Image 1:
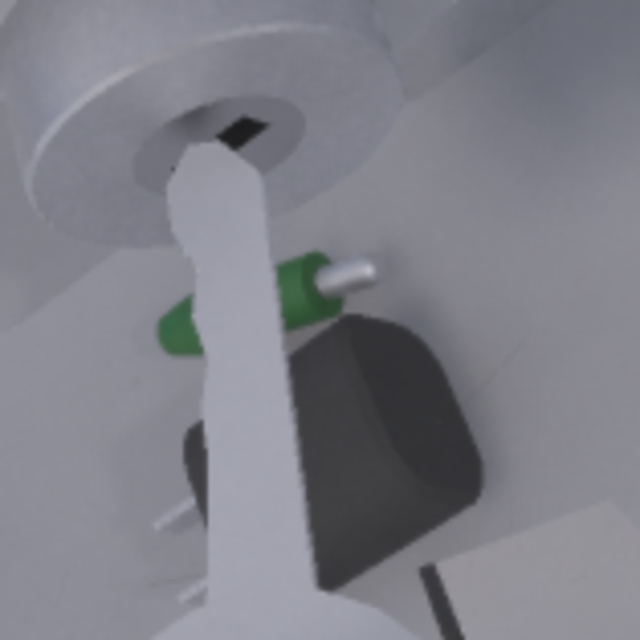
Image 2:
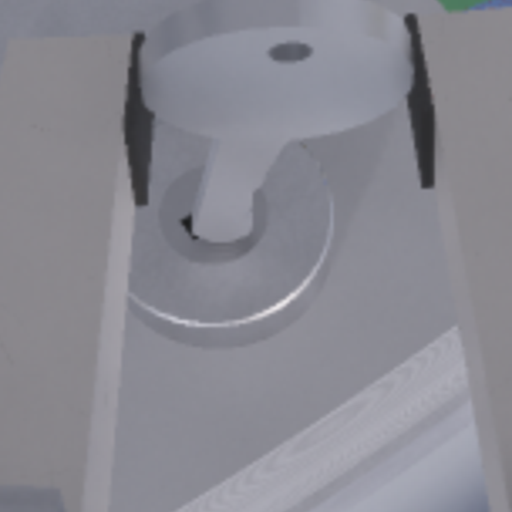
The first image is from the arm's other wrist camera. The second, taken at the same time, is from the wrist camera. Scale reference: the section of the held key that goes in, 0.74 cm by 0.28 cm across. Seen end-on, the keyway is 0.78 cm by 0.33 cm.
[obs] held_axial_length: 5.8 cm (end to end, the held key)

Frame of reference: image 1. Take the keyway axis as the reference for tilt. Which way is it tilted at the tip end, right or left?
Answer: right
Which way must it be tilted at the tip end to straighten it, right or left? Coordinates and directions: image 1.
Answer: left
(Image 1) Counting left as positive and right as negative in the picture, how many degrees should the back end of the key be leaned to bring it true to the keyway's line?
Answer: -10°
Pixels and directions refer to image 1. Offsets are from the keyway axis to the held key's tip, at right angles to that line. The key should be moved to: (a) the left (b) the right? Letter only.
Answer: b
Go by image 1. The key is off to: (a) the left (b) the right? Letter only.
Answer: a
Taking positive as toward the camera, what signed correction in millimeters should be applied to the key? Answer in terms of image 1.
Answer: -2.8 mm
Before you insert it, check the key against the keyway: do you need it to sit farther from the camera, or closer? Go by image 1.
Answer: Farther
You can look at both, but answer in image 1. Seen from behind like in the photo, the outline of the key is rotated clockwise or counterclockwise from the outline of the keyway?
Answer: clockwise
